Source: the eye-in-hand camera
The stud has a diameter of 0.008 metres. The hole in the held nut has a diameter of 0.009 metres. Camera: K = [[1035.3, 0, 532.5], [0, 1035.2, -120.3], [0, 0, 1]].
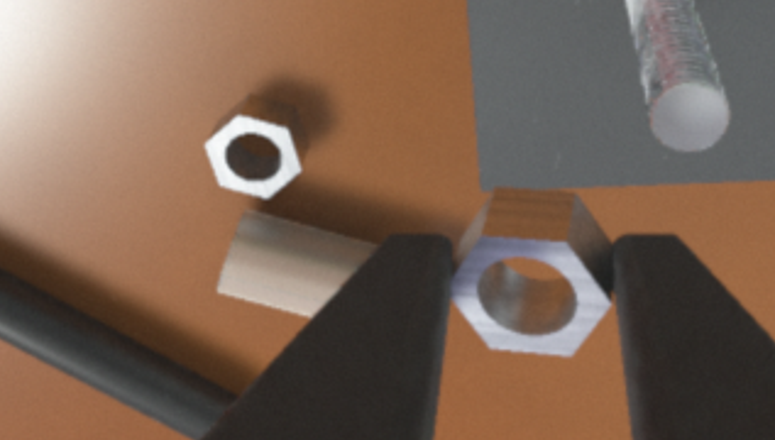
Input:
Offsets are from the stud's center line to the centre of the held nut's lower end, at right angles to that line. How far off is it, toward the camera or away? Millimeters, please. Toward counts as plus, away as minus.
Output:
-7.2 mm
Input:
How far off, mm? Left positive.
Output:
15.7 mm
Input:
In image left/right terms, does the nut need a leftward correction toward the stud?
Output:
No
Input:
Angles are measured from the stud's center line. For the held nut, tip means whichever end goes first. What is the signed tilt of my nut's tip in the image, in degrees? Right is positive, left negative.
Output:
10°
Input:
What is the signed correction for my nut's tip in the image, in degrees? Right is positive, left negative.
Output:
-10°
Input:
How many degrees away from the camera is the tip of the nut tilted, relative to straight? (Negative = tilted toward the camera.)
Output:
-3°
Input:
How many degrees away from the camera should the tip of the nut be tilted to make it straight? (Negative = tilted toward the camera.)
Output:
3°
